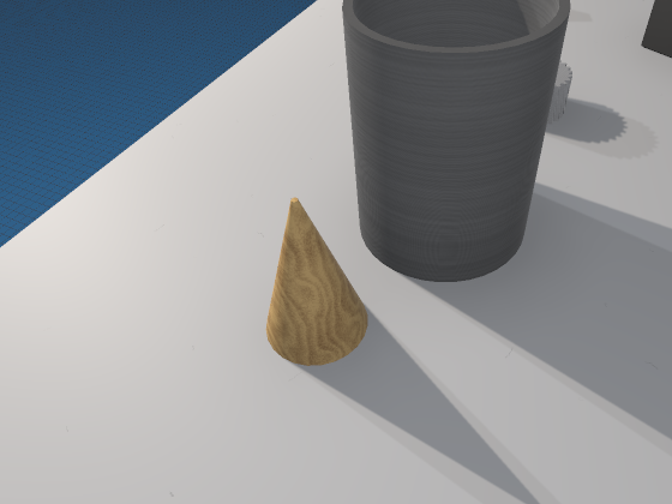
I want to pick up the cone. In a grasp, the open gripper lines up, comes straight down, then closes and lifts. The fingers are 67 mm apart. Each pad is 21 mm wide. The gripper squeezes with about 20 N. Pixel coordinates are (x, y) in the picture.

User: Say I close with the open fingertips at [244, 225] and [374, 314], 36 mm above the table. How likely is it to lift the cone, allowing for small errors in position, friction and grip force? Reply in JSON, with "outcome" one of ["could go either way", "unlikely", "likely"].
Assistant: {"outcome": "likely"}
